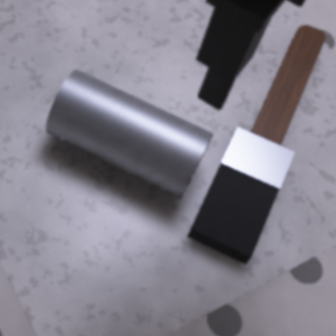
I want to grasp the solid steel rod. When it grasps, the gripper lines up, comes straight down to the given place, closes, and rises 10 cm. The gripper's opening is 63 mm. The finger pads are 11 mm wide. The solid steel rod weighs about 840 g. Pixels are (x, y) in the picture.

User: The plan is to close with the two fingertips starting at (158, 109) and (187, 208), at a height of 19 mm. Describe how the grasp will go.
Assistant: It slips out of the fingers as they lift.
